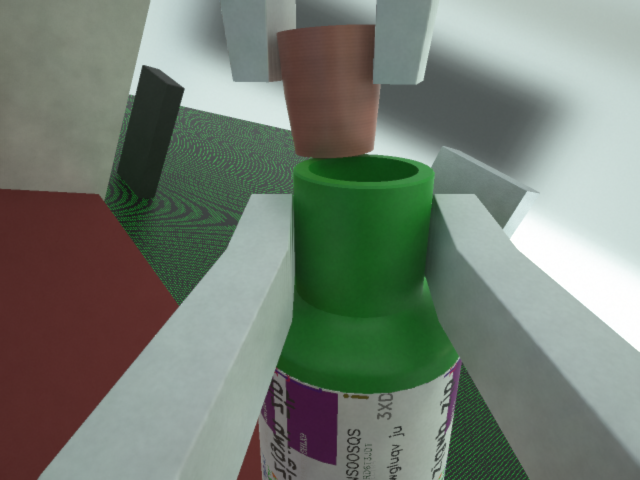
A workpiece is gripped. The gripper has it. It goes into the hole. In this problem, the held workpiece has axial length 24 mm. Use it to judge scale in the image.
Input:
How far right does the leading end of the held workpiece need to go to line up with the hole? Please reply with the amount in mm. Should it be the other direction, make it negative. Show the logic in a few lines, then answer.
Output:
Leading end at x=334, y=150, hole at x=362, y=167
Gap along the axis ≈ 0.7 mm
Pushed straight in, it lands at x=334, y=153
Its miss has a component of 28.8 px left
Scale that way ≈ 4.89 px/mm
Offset = 28.8 / 4.89 = 5.9 mm
Final answer: 5.9
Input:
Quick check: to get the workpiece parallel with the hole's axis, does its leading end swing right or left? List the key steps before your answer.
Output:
Leading end at x=334, y=150
20 mm back along its center line: x=330, y=51
If it were straight, that would be at x=335, y=51
The difference has a component of 5.8 px left
At about 4.95 px/mm, that's 5.8 / 4.95 = 1.2 mm
Its rear end leans asin(1.2 / 20) = 3° that way, so its leading end points right
Final answer: Left
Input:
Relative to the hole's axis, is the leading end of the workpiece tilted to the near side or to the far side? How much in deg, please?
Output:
Near side, 1°
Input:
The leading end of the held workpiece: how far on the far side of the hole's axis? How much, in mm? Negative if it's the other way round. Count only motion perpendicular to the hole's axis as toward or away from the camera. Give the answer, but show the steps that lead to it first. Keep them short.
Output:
Leading end at x=334, y=150, hole at x=362, y=167
Gap along the axis ≈ 0.7 mm
Pushed straight in, it lands at x=334, y=153
Its miss has a component of 13.8 px to the far side
Scale that way ≈ 1.05 px/mm
Offset = 13.8 / 1.05 = 13.1 mm
Final answer: 13.1
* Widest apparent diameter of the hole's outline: 110 px
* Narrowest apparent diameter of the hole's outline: 25 px
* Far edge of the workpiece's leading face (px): x=335, y=143
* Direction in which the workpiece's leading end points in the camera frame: [0.06, 0.93, 0.36]
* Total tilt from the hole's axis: 4°
